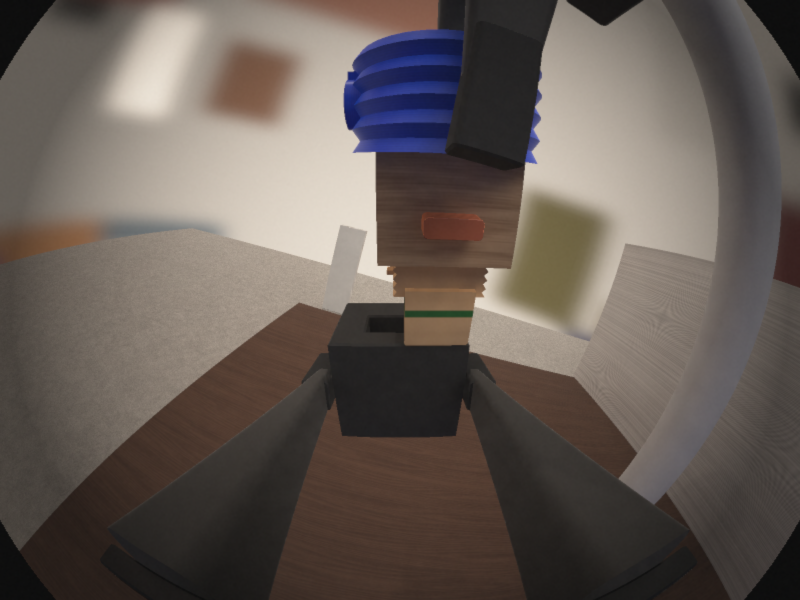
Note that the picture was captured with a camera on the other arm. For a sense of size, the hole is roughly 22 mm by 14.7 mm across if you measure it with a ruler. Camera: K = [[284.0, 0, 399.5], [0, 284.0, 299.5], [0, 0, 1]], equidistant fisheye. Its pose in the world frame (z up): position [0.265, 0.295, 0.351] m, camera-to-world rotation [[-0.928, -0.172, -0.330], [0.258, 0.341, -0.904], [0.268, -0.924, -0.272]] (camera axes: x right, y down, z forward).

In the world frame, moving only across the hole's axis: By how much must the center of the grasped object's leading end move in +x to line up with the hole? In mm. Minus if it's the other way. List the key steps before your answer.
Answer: Move right ≈ -14.8 mm, along [-0.91, 0.31, 0.26]
Move away from the camera ≈ 10.6 mm, along [-0.30, -0.95, 0.09]
x: -14.8 × -0.91 + 10.6 × -0.3 = 10.3 mm
Final answer: 10.3
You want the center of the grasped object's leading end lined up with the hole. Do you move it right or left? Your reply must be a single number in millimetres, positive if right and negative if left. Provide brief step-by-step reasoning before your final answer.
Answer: Leading end at [434, 333], hole at [395, 323]
Gap along the axis ≈ 1.3 mm
Pushed straight in, it lands at [433, 336]
Its miss has a component of 39.2 px right
Scale that way ≈ 2.65 px/mm
Offset = 39.2 / 2.65 = 14.8 mm
Final answer: -14.8
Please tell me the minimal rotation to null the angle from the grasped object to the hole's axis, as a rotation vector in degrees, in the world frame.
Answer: [9, -2, -2]
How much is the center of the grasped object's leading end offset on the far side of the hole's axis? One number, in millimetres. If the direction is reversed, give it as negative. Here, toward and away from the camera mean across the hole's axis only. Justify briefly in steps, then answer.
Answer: Leading end at [434, 333], hole at [395, 323]
Gap along the axis ≈ 1.3 mm
Pushed straight in, it lands at [433, 336]
Its miss has a component of 12.6 px toward the camera
Scale that way ≈ 1.19 px/mm
Offset = 12.6 / 1.19 = 10.6 mm
Final answer: -10.6
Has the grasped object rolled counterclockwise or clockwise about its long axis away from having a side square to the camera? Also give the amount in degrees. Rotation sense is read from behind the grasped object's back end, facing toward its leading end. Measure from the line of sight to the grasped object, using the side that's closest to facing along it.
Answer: Counterclockwise, 9°
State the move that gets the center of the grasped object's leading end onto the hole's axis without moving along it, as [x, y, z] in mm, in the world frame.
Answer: [10.3, -14.6, -3.0]
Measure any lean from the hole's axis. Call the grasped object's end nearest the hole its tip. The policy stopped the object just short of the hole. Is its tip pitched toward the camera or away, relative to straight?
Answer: Its tip is pitched away from the camera.
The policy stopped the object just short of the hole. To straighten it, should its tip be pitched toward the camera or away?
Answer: Its tip should be pitched toward the camera.
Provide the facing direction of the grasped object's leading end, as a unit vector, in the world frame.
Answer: [-0.31, -0.16, -0.94]
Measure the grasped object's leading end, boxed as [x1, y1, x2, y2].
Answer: [405, 322, 465, 345]
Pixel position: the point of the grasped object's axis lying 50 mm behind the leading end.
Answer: [444, 189]
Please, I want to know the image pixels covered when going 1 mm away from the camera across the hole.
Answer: 1.1
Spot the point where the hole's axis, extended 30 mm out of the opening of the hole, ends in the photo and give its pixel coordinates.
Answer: [394, 247]
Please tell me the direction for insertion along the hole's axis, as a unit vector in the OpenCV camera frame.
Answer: [0.00, 0.94, 0.35]
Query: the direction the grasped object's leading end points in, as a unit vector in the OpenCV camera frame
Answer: [-0.01, 0.87, 0.50]
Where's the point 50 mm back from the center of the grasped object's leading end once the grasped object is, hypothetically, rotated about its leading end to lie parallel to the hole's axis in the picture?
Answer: [439, 188]
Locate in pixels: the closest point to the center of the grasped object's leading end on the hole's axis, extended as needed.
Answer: [395, 320]
